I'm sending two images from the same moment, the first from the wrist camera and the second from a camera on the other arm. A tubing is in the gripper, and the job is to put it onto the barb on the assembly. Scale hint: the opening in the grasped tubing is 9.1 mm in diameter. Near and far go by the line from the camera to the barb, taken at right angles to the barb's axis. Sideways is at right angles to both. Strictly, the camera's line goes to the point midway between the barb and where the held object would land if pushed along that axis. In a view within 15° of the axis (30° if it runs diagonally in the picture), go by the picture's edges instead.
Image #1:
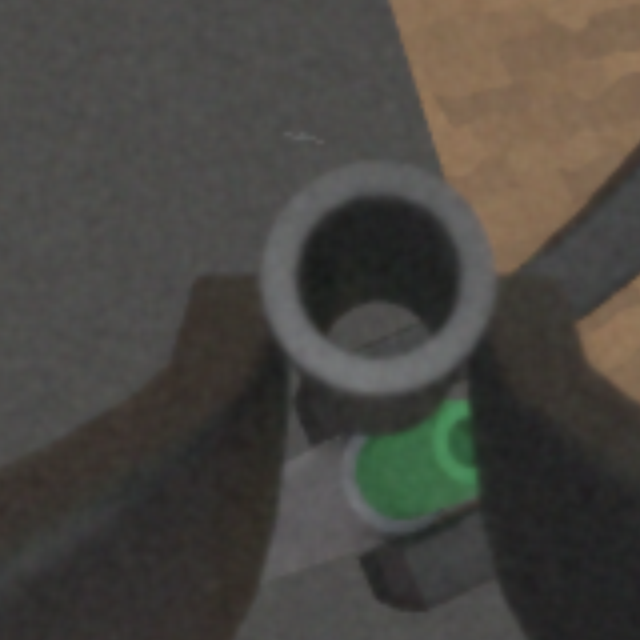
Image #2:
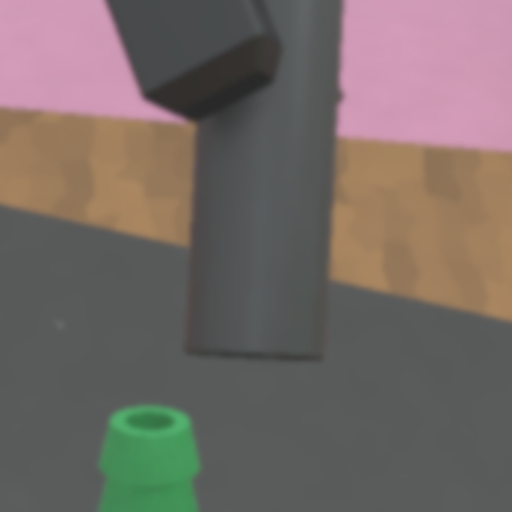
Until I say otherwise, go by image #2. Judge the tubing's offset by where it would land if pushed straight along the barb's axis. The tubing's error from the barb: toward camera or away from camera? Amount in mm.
Away from camera, 6.5 mm.
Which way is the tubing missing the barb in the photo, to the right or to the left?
It's missing it to the right.
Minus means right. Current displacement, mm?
-8.9 mm
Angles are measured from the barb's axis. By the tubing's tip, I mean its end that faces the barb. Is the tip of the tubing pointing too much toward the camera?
Yes
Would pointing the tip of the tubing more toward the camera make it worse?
Yes
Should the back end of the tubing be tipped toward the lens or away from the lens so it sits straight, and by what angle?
Toward the lens, 20°
